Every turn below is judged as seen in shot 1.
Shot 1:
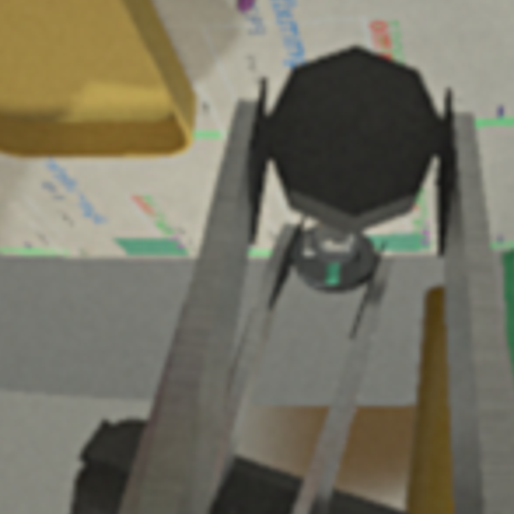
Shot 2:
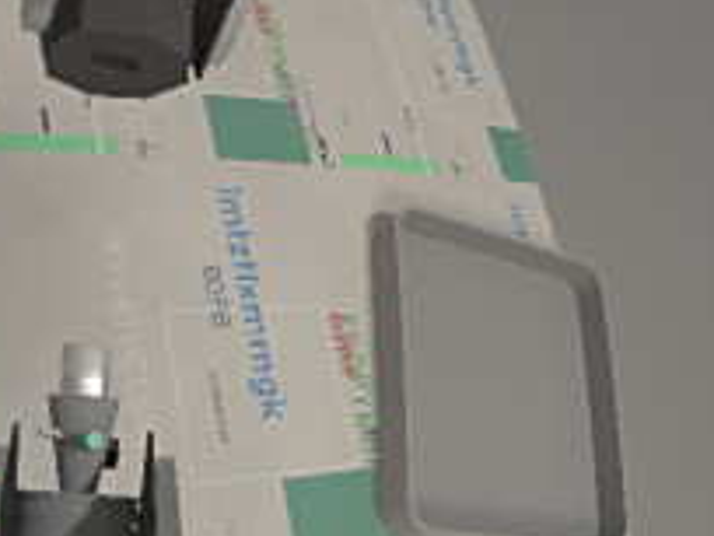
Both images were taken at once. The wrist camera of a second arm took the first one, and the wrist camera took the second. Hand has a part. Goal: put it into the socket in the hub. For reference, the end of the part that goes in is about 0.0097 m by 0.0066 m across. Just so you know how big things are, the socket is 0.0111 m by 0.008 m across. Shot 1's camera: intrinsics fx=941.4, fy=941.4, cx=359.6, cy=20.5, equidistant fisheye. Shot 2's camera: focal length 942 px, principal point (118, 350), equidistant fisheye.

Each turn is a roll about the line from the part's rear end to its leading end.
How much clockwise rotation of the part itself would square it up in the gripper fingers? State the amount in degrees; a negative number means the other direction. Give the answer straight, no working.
14

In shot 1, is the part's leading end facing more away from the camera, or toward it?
toward
